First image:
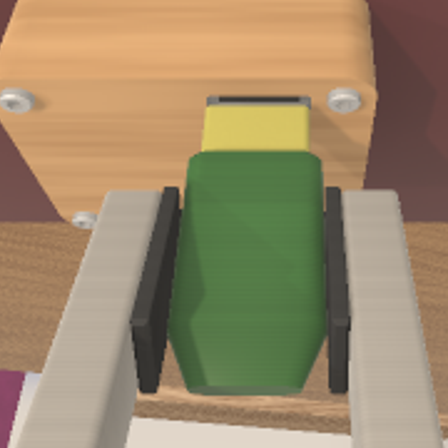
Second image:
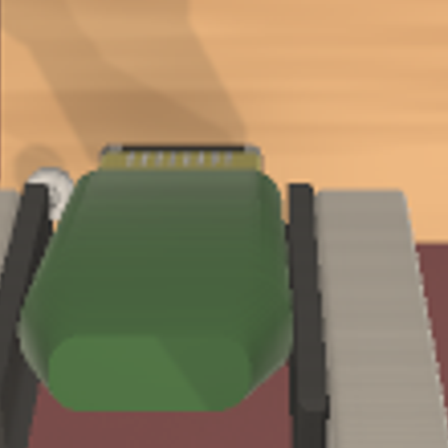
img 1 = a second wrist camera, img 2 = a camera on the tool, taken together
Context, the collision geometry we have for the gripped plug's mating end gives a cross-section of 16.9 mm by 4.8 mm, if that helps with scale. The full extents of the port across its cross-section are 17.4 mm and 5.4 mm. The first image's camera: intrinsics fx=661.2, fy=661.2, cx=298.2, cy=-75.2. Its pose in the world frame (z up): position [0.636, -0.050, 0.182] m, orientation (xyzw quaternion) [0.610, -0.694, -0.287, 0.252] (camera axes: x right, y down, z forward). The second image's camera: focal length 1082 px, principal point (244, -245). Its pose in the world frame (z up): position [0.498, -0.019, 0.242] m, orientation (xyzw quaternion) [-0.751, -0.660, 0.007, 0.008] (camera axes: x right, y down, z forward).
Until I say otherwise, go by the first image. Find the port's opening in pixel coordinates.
(259, 103)
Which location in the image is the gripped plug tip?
(257, 112)
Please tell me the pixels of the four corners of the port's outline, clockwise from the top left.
(205, 95), (311, 95), (311, 112), (208, 112)
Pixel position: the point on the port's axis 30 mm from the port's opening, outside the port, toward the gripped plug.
(249, 304)
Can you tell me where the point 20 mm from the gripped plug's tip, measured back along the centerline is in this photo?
(251, 238)
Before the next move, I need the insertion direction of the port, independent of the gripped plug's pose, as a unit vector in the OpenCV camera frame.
[0.00, -0.71, 0.71]
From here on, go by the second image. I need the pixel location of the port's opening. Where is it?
(180, 169)
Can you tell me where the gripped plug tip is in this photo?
(181, 174)
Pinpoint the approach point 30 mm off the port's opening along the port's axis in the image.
(158, 306)
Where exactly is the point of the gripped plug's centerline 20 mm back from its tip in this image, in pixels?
(167, 258)
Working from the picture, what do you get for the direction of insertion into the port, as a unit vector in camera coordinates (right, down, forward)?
[0.00, 0.02, 1.00]
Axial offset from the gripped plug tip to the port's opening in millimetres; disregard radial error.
1.5 mm
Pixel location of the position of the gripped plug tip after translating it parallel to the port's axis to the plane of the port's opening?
(181, 169)
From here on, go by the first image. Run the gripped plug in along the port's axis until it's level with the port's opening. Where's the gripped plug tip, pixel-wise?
(258, 103)
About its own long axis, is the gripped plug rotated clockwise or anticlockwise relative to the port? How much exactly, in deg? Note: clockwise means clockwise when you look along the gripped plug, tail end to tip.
0 deg
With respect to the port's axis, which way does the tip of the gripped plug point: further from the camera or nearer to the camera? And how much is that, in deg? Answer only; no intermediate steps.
0 deg
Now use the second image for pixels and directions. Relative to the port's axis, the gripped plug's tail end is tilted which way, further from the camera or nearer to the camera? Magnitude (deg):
0 deg
